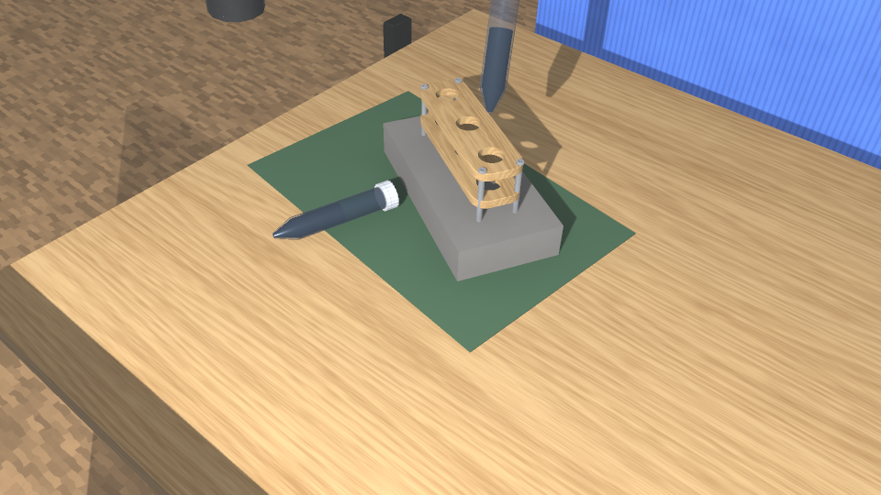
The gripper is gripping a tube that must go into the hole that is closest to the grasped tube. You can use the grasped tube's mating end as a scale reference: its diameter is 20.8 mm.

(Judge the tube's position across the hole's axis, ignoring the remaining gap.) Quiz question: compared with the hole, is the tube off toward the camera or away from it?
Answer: Toward it

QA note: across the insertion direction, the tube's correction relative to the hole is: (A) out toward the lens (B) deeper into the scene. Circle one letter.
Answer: B

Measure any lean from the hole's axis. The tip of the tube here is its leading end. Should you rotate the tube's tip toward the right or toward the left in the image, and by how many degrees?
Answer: Toward the right, 4°

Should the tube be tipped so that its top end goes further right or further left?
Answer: left

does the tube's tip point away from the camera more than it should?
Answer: no

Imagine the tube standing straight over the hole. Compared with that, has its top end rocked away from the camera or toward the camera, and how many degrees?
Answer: Away from the camera, 18 degrees.

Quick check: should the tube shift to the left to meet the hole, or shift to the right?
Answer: It should shift to the right.

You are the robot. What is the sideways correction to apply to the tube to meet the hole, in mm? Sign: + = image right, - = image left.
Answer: +4.1 mm
